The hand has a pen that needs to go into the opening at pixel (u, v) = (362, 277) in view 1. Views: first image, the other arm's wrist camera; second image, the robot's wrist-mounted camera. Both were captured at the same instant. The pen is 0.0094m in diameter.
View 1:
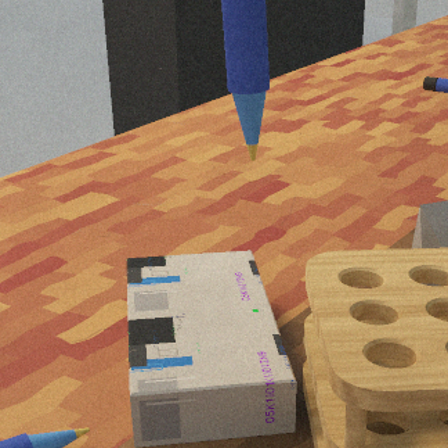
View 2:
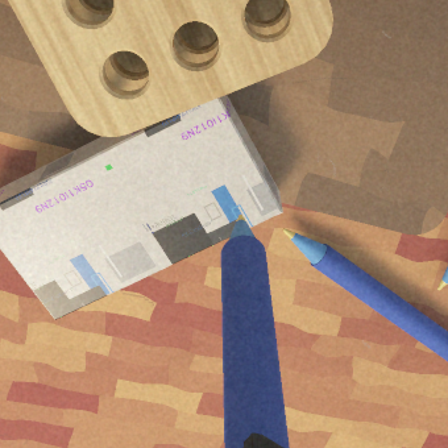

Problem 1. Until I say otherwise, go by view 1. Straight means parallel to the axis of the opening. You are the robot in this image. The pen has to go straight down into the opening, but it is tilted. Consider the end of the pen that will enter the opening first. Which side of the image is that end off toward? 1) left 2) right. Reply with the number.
2
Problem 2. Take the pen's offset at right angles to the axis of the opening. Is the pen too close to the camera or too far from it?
Too close
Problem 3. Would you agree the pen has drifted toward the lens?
Yes
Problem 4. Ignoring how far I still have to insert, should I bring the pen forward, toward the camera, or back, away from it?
I should bring it back.
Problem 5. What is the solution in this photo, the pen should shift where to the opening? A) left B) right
B
